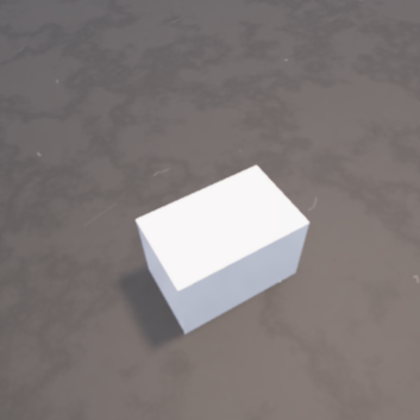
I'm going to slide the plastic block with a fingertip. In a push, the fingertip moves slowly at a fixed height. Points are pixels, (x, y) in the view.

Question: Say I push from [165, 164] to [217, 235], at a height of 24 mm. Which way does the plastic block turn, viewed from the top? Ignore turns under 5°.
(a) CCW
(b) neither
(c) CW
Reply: b

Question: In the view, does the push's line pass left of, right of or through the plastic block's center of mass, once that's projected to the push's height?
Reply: Through it

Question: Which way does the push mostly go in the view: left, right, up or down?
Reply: down
